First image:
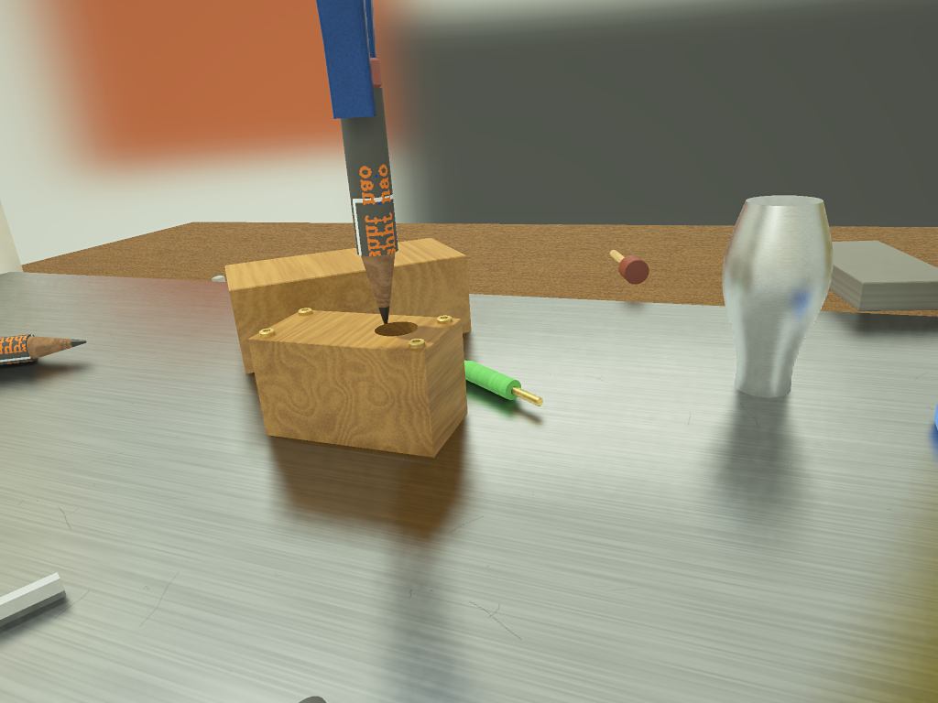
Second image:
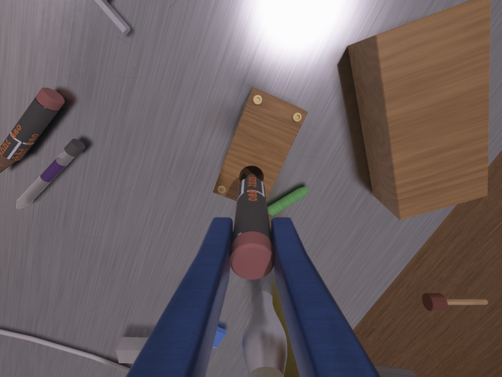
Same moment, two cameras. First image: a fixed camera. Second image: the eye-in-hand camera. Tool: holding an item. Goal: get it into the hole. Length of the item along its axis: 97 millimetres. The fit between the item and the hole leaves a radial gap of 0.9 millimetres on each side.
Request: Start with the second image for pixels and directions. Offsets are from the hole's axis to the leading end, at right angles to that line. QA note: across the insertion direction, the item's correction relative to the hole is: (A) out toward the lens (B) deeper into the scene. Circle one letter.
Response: B
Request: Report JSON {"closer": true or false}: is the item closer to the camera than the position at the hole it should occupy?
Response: {"closer": true}
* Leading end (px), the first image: [385, 323]
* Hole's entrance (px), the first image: [396, 328]
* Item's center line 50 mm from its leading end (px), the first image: [371, 197]
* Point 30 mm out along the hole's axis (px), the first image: [388, 255]
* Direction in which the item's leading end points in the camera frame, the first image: [0.06, 0.93, 0.36]
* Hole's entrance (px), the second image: [251, 177]
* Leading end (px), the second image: [251, 173]
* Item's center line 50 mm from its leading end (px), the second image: [251, 204]
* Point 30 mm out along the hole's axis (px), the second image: [251, 194]
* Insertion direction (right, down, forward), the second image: [0.00, -0.38, 0.92]
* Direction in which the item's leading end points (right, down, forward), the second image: [0.00, -0.38, 0.92]
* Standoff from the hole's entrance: 2.6 mm
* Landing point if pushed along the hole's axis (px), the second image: [251, 172]
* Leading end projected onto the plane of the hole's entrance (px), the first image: [386, 329]
